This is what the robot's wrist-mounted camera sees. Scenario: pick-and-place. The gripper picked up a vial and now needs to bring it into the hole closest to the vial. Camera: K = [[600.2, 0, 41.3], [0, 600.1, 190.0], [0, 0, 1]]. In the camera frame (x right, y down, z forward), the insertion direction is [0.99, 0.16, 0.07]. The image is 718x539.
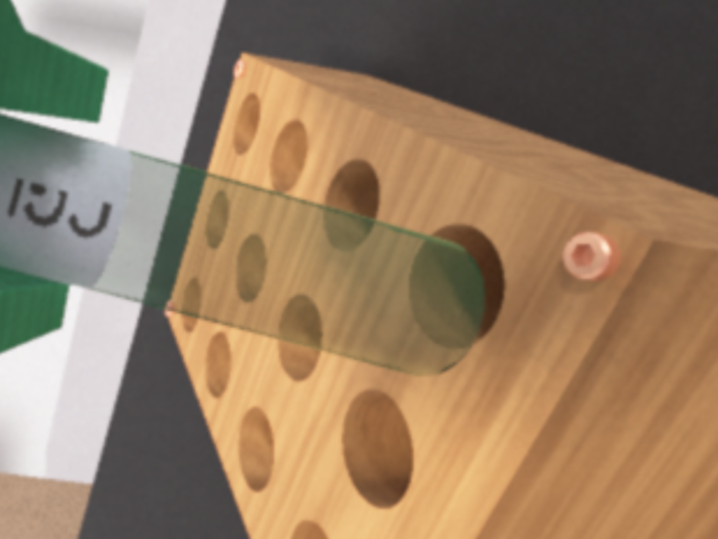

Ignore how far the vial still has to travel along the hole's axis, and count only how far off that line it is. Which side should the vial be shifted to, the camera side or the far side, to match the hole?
The far side, 12.3 mm.
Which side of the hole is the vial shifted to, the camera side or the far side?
The camera side, 12.3 mm.
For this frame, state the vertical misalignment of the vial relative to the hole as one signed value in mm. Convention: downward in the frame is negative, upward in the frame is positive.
-4.4 mm
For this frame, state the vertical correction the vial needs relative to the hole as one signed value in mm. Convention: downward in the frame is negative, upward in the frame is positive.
+4.4 mm
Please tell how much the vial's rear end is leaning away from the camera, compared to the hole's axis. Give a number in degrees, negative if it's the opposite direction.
-1
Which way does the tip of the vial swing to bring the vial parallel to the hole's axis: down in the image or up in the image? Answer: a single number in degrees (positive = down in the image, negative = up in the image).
-6
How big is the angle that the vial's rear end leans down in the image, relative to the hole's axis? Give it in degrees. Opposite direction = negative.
-6
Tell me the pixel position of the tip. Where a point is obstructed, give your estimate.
(431, 308)
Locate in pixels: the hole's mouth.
(451, 285)
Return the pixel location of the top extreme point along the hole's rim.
(458, 223)
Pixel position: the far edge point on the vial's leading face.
(389, 300)
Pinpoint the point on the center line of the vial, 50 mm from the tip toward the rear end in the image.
(137, 227)
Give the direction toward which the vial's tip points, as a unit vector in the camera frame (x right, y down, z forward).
[0.96, 0.27, 0.08]
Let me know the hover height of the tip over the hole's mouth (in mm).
13.0 mm
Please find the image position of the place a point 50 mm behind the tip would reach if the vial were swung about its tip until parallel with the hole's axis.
(129, 261)
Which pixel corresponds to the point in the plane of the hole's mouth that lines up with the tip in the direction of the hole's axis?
(506, 319)
